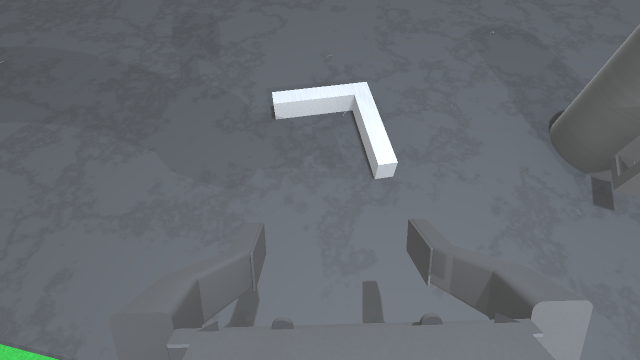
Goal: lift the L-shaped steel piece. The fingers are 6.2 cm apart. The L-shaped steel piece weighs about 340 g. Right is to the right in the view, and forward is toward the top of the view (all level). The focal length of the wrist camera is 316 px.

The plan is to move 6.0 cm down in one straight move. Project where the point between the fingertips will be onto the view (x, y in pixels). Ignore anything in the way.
(331, 278)

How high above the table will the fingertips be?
1.4 cm

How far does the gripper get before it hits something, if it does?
All the way

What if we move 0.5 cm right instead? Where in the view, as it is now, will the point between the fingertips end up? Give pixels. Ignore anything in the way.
(347, 236)

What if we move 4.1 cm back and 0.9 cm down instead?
(338, 343)

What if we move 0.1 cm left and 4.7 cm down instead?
(330, 271)

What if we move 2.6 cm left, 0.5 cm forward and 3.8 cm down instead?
(285, 257)
